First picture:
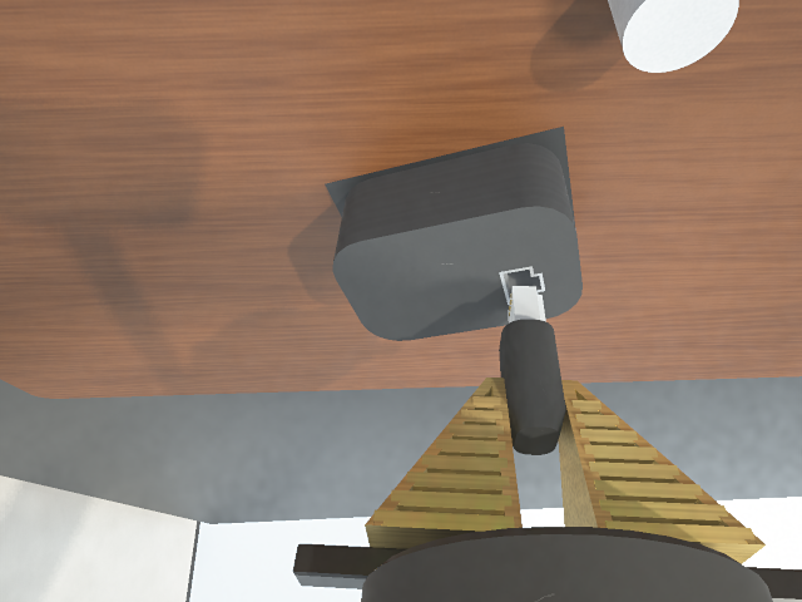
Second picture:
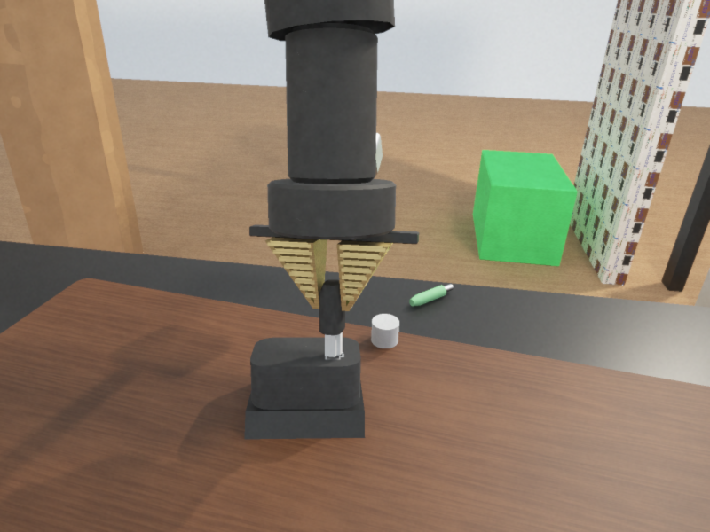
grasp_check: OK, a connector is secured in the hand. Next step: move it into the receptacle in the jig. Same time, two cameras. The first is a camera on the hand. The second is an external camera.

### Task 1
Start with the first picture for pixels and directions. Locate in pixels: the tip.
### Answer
[521, 299]

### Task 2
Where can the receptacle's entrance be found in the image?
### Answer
[519, 286]

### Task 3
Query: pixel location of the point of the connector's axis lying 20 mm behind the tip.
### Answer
[527, 354]

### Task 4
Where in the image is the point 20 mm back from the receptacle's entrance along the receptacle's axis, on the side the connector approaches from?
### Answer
[526, 341]

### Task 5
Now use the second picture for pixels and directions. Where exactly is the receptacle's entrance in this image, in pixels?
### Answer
[332, 354]

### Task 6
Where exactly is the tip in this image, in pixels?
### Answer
[332, 353]

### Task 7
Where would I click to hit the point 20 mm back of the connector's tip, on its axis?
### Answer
[332, 322]

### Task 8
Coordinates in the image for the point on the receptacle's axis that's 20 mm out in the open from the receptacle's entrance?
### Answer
[332, 324]

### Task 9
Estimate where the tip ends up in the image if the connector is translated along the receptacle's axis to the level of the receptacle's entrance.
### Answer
[332, 356]

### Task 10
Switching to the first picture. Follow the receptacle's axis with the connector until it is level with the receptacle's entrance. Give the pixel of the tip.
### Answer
[520, 293]

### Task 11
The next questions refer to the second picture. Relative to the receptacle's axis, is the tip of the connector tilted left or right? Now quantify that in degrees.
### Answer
0°

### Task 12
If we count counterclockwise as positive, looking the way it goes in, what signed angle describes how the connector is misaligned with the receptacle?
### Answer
-16°

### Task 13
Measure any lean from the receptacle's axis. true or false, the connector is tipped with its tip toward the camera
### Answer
true

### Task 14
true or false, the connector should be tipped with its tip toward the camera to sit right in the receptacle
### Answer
false

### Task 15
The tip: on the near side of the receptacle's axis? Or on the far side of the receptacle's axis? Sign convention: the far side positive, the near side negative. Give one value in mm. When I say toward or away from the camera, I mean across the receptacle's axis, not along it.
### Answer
-3.2

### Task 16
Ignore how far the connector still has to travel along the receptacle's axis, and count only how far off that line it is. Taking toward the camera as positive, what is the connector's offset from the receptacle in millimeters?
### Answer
3.2 mm

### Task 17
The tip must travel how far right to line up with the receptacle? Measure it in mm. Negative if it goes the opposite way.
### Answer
+0.1

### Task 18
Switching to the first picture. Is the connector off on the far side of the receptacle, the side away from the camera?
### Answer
Yes

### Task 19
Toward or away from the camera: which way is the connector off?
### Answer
Away from the camera

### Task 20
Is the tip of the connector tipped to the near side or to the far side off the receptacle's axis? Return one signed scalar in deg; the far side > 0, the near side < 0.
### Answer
+2

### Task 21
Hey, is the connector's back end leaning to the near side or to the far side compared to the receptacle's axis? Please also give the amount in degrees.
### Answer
2° to the near side
